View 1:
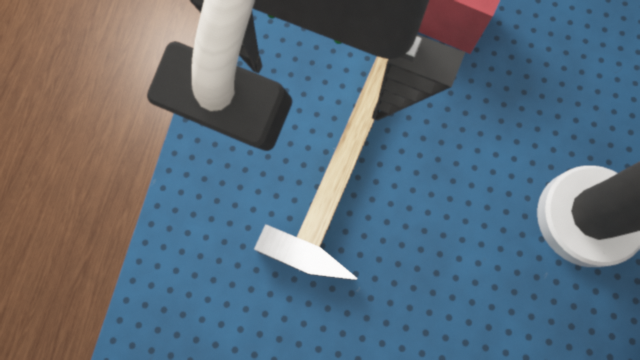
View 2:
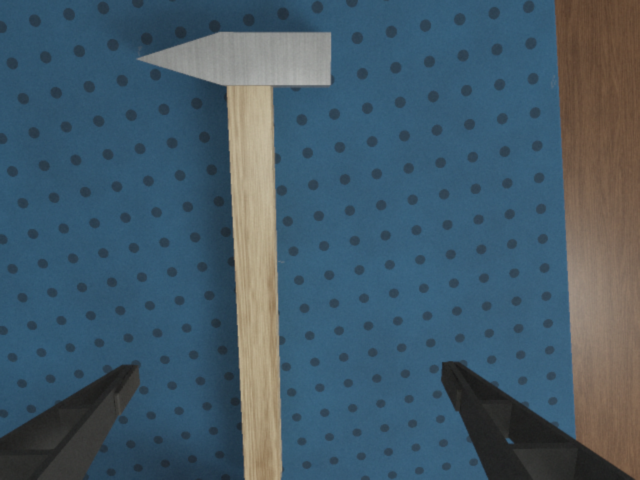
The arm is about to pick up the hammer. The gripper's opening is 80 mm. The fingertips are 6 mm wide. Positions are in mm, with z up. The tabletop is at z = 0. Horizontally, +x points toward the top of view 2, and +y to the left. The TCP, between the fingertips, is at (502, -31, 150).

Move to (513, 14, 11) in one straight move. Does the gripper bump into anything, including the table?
No

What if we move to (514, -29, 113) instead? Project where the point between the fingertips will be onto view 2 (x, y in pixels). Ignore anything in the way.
(289, 283)

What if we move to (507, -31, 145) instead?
(291, 347)

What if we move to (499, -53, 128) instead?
(366, 343)

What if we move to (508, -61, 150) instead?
(405, 350)

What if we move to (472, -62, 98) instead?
(377, 372)
